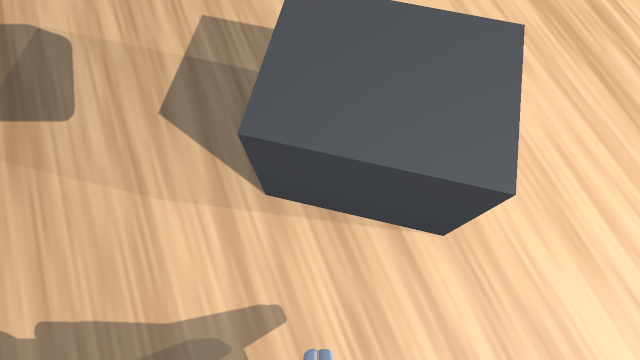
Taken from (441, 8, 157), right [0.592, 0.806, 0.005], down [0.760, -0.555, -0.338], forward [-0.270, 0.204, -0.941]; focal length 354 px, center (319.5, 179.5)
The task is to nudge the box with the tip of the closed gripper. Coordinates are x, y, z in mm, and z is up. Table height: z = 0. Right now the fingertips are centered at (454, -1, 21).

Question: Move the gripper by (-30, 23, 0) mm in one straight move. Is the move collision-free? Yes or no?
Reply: Yes
